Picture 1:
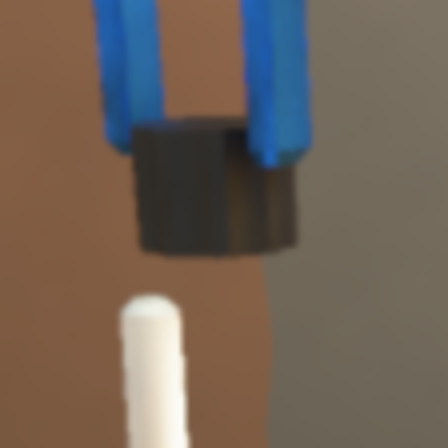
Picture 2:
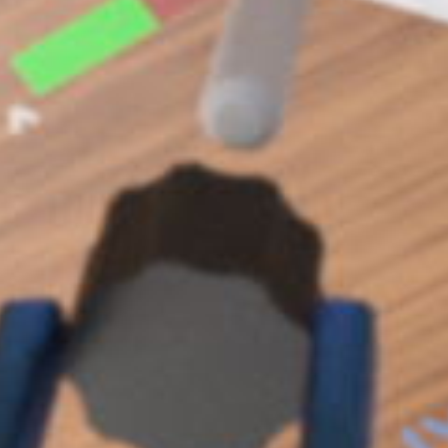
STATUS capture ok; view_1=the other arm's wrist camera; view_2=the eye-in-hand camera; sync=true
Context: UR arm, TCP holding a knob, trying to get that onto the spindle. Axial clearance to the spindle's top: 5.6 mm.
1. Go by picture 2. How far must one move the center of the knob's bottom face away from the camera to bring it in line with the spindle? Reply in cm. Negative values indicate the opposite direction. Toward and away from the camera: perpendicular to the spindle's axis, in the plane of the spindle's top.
-1.10
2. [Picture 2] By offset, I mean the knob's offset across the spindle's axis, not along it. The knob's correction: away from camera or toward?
Toward the camera.
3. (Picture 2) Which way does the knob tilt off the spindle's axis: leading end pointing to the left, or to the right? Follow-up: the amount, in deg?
Left, 2 degrees
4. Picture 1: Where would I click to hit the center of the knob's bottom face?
[219, 247]
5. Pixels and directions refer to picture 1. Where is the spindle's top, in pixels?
[149, 299]
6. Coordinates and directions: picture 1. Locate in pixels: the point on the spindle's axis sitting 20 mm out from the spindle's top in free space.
[140, 141]
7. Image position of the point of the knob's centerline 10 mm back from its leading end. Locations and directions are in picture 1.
[214, 169]
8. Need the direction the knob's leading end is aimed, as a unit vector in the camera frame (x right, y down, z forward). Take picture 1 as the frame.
[0.01, 0.94, 0.33]
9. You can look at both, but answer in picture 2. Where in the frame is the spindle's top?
[238, 123]
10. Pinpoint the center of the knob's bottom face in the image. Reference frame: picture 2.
[209, 262]
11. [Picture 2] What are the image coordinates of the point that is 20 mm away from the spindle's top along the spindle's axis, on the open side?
[205, 248]
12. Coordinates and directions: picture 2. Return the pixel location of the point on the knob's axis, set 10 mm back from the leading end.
[196, 328]
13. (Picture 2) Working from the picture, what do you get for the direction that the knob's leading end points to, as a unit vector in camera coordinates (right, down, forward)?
[0.00, -0.55, 0.83]
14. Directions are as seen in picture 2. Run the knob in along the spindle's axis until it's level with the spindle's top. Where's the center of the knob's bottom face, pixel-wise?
[218, 228]
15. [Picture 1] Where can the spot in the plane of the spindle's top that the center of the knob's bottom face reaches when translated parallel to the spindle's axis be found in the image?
[221, 289]
